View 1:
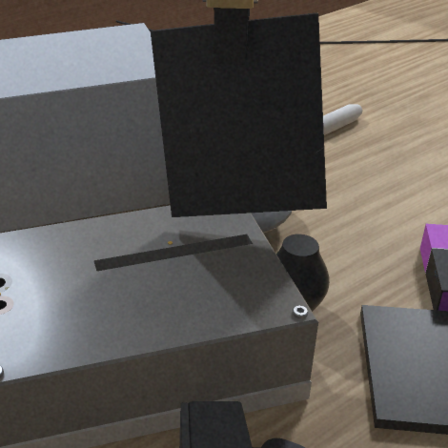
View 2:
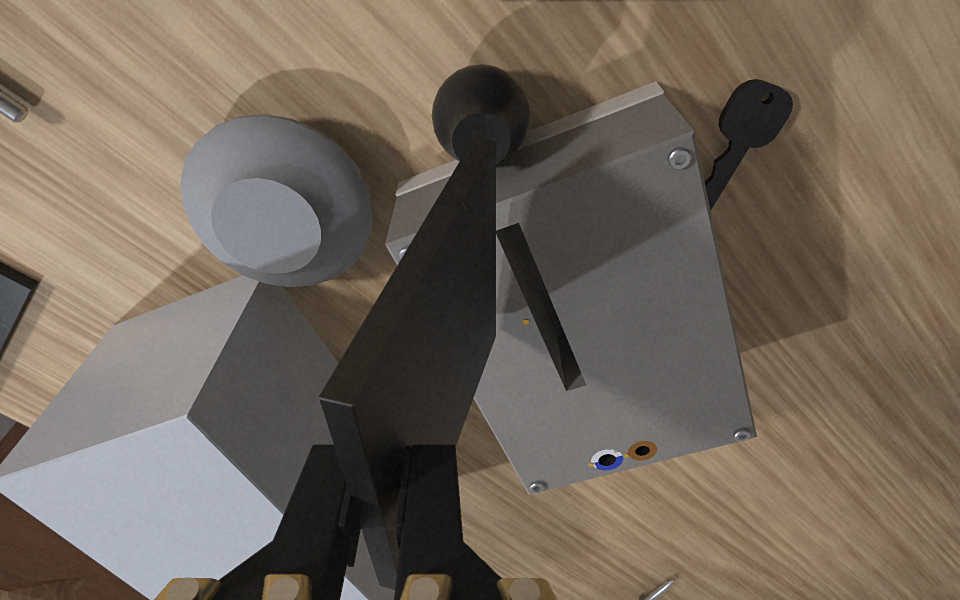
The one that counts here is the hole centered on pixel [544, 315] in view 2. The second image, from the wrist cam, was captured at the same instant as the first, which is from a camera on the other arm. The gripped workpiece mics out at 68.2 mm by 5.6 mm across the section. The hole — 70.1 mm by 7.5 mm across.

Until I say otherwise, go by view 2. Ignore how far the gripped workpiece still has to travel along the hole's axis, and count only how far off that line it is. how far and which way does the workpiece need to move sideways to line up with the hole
15.6 mm right
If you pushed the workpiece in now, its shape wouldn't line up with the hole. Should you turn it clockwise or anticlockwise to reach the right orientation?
Turn it anticlockwise.
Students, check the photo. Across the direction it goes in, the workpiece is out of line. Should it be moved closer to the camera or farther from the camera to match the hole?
Farther
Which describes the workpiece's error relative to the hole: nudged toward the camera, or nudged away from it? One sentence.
It's nudged toward the camera.
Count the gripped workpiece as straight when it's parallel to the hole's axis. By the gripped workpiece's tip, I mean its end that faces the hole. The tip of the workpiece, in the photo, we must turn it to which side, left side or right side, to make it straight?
left
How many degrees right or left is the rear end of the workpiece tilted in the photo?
17° left.
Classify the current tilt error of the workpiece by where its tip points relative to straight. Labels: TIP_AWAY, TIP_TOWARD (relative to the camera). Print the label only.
TIP_TOWARD
